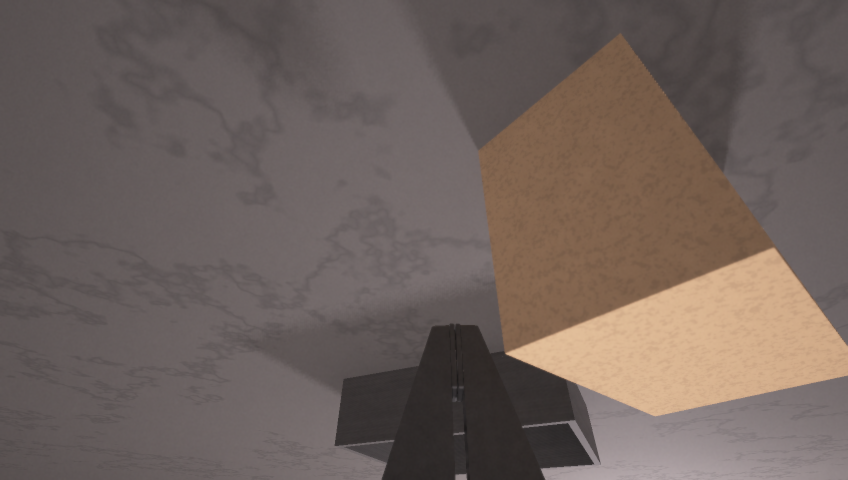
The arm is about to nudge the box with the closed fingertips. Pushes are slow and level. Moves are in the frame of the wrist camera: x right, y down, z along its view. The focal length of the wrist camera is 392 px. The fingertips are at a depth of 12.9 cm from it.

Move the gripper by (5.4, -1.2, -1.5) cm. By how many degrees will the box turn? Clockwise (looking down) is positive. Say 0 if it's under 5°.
-37

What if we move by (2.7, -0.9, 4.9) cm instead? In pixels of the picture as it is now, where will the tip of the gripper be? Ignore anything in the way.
(505, 287)
